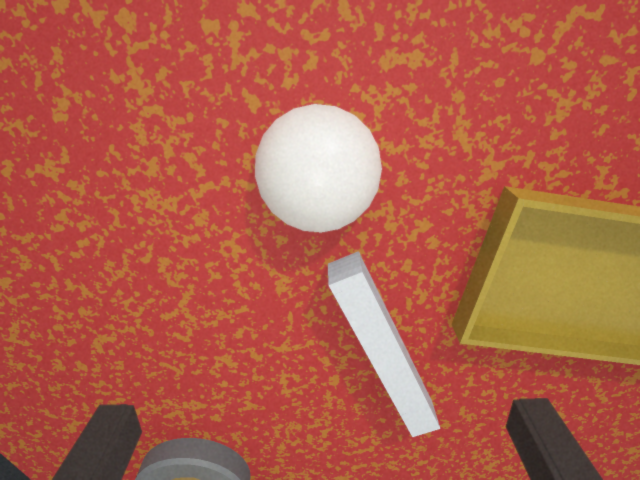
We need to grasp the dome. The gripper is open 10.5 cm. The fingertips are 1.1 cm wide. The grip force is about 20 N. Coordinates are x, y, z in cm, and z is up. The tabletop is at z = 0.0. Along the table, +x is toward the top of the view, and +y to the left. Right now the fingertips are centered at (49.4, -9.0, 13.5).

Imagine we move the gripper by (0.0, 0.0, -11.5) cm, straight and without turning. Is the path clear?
Yes
